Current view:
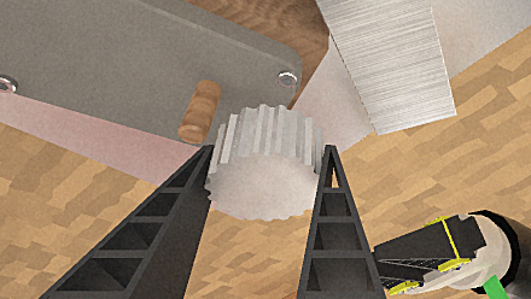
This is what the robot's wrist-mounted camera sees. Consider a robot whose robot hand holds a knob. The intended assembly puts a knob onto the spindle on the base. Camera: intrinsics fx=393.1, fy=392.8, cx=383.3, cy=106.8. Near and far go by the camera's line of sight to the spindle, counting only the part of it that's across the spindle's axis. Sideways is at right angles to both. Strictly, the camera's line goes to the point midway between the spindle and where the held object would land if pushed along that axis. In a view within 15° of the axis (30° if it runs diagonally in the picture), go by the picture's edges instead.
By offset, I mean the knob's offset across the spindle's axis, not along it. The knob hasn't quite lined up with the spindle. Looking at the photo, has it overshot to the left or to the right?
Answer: It has overshot to the right.

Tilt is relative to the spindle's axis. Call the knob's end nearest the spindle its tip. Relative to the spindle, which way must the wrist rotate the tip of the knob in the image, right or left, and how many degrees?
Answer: Right, 3 degrees

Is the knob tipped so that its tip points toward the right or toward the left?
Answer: Its tip points toward the left.

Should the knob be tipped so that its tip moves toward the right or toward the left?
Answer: Its tip should move toward the right.
